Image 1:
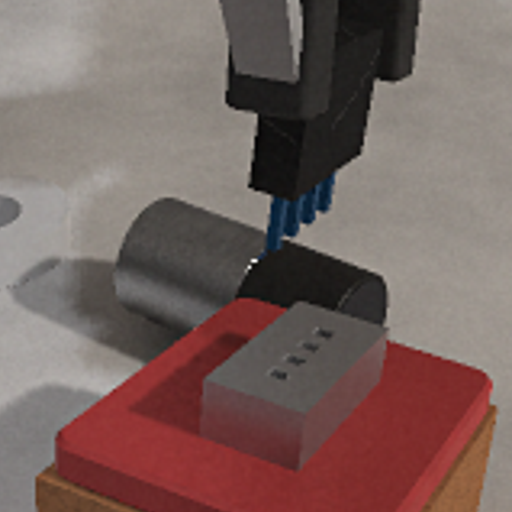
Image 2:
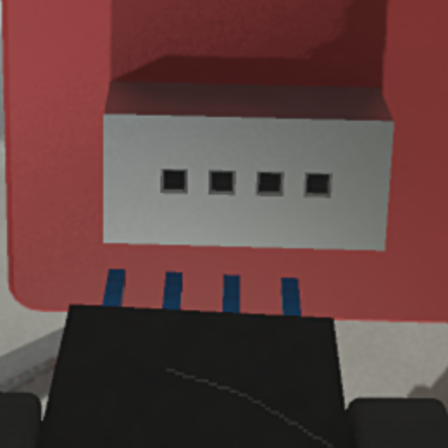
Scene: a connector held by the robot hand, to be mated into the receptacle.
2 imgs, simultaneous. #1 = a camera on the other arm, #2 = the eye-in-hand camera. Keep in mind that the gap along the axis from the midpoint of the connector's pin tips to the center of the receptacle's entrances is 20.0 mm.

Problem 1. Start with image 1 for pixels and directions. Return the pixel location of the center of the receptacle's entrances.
(302, 351)
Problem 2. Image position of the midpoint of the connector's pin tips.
(298, 228)
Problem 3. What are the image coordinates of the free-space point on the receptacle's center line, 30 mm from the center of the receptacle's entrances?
(327, 148)
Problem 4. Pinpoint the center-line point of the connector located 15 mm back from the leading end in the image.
(315, 120)
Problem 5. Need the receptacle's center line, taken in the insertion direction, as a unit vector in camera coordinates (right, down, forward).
[-0.09, 0.84, 0.53]
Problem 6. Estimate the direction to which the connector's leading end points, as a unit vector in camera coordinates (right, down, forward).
[-0.12, 0.80, 0.58]
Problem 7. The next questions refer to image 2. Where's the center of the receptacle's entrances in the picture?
(245, 183)
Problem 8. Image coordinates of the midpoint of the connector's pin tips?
(202, 280)
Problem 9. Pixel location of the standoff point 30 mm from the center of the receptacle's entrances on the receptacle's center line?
(263, 360)
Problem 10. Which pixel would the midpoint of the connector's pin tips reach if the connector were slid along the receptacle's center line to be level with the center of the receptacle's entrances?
(200, 175)
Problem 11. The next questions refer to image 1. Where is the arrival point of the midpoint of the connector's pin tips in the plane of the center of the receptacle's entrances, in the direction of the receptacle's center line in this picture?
(282, 363)
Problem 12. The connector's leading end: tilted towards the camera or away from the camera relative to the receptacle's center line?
Away
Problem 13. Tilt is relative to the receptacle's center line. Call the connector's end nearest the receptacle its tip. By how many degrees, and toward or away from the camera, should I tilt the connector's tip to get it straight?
3 degrees, toward the camera.
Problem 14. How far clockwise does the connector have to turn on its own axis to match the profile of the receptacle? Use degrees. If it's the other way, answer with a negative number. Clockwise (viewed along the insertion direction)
0
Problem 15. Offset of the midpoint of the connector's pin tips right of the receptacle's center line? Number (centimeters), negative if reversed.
-0.3
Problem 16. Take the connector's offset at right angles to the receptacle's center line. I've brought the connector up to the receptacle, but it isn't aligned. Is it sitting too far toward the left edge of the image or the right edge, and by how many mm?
The left edge, 3 mm
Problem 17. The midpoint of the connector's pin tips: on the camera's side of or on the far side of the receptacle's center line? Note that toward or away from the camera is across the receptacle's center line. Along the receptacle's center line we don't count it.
Camera's side
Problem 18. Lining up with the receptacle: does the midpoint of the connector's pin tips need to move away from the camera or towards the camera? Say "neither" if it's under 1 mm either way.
Away
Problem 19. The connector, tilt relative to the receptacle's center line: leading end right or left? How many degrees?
Left, 2°
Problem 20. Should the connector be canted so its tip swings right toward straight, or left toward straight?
Right
